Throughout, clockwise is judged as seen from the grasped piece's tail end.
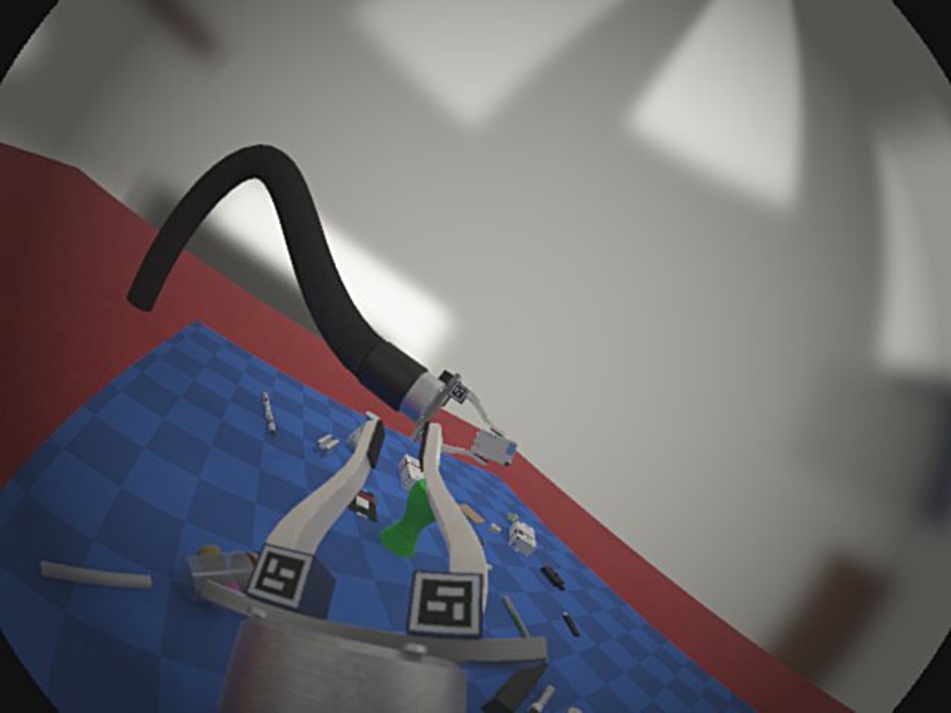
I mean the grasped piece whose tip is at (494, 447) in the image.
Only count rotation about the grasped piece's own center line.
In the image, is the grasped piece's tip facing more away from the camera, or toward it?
Toward
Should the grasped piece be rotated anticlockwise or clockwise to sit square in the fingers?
Anticlockwise
